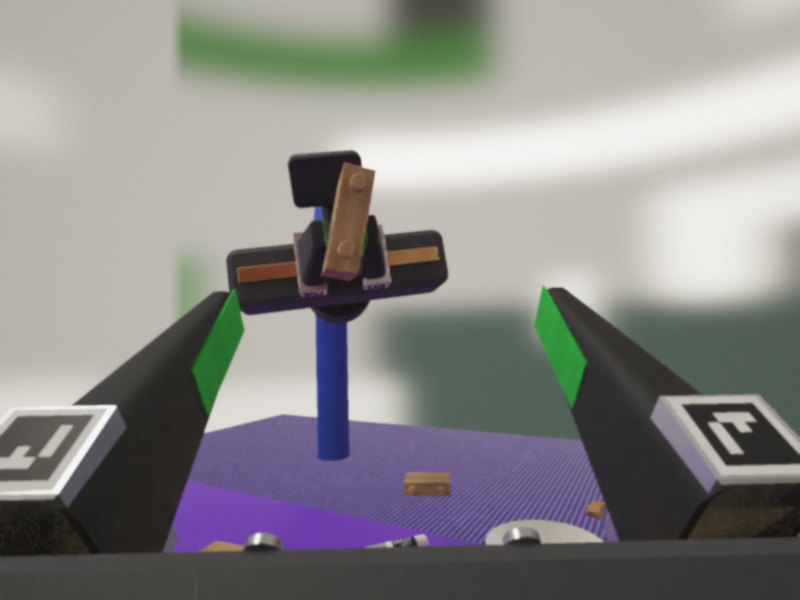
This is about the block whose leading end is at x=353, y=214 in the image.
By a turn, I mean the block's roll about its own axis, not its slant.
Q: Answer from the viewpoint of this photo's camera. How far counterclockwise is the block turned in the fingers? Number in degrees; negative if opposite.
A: -17

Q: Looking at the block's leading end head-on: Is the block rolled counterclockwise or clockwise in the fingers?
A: clockwise

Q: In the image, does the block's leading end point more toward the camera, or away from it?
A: toward

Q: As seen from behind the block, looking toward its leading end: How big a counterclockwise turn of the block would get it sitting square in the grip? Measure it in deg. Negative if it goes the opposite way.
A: -17
